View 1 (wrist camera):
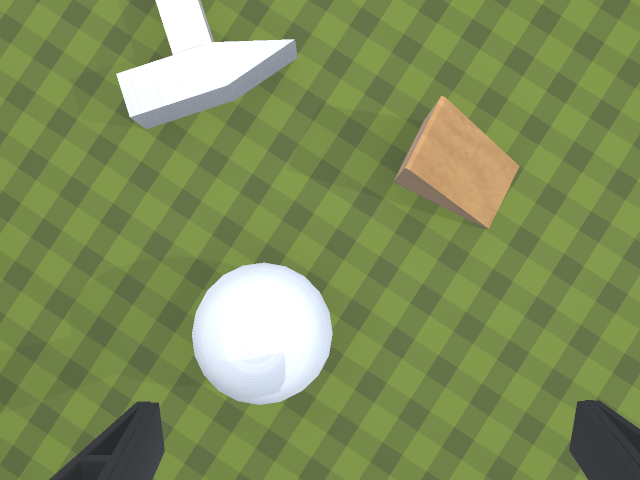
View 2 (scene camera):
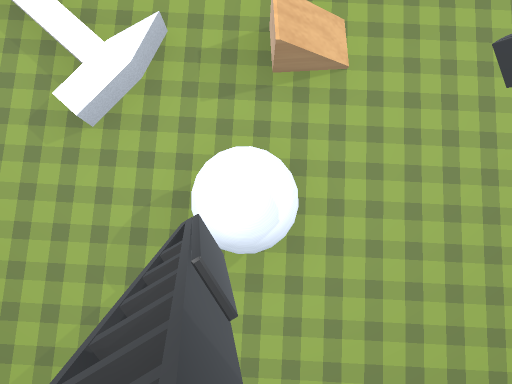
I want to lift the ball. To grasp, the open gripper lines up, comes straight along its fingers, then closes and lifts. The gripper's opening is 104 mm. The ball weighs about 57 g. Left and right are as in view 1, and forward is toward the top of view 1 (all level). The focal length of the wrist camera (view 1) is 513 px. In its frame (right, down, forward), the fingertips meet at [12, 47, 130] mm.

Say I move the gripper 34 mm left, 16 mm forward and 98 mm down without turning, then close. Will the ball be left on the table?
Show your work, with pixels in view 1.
Open fingertips: [157, 319] and [389, 318]
Their height above the table: 9 mm
Way in: clear.
The fingers overlap it by 47 mm from their tips.
Width at the pads: 56 mm
Once gripped, the pads press on it head-on.
Weight: about 57 g
Center of mass: [263, 332]
The pads can hold that.
Answer: No.
